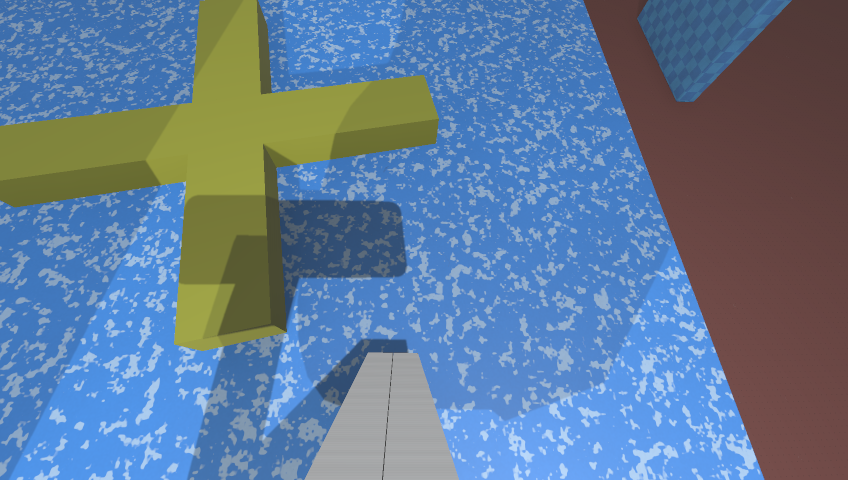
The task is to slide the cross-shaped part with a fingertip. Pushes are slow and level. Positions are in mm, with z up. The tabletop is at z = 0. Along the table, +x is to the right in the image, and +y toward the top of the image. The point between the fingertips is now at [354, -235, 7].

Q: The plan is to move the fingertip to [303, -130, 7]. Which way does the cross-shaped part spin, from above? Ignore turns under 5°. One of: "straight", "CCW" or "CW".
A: CCW

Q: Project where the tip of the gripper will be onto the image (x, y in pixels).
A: [276, 89]

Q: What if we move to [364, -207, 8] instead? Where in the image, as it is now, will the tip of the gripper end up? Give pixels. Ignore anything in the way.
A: [429, 268]
